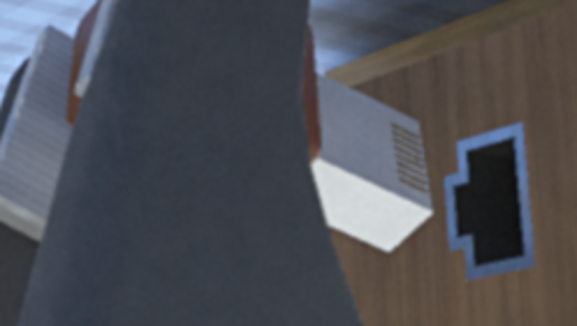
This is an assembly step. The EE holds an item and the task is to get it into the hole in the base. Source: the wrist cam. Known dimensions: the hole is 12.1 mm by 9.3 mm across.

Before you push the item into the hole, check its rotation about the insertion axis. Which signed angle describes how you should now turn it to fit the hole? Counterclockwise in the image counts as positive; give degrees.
-24°
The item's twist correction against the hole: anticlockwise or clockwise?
The twist correction is clockwise.
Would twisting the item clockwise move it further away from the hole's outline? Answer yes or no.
No
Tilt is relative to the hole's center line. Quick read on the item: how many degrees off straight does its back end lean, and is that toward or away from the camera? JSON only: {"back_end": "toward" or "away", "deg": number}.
{"back_end": "away", "deg": 10}
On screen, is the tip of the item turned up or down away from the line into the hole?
down
